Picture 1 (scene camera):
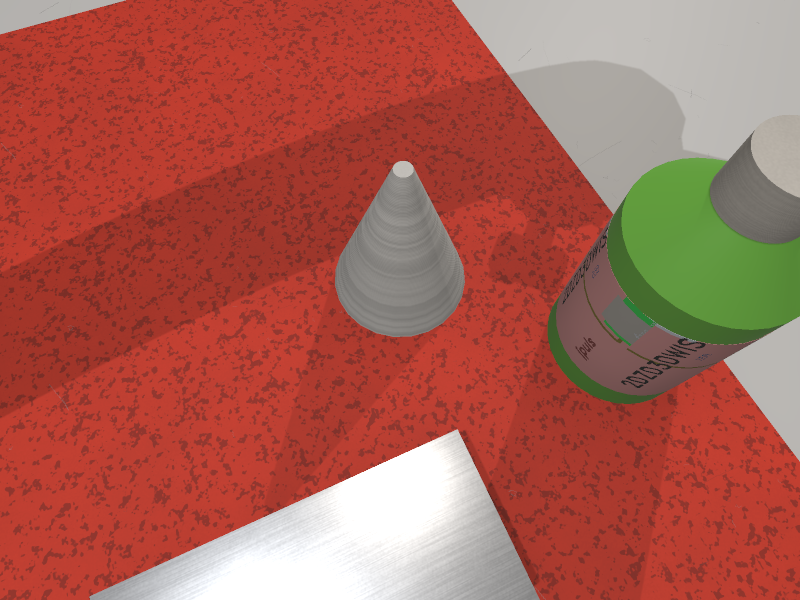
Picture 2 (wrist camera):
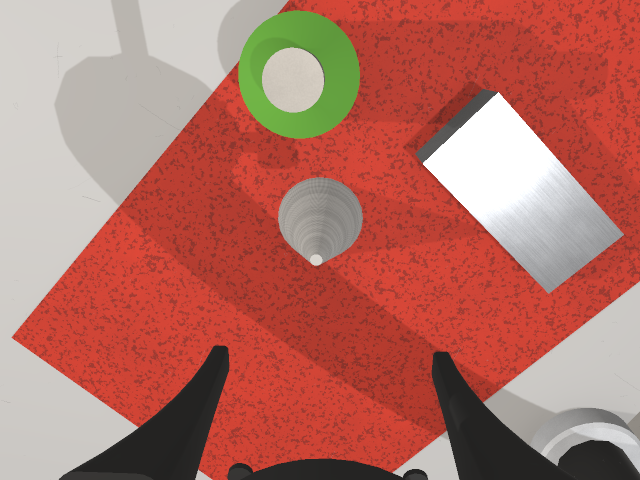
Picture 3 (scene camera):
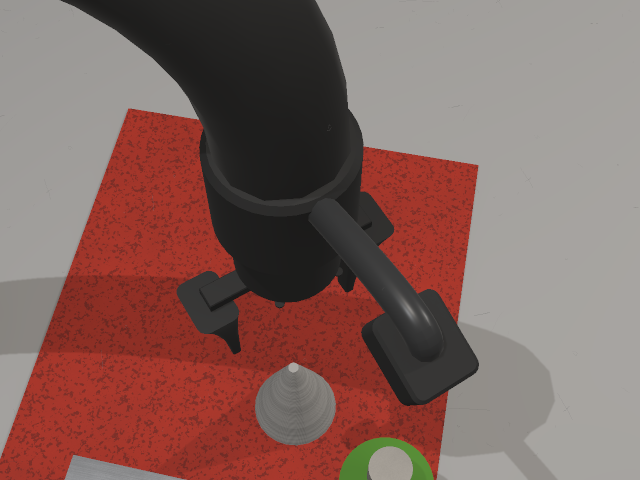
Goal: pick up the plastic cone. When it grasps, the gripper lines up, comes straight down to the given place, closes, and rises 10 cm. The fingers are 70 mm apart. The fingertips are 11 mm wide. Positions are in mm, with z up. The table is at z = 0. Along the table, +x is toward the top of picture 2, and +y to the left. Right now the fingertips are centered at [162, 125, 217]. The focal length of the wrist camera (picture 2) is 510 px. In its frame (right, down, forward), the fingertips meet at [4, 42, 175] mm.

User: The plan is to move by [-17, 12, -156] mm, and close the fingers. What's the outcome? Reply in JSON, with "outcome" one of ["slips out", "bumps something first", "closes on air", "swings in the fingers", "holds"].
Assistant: {"outcome": "holds"}

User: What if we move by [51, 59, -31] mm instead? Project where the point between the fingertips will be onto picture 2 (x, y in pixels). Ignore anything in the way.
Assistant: [171, 191]

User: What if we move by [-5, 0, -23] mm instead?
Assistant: [330, 338]
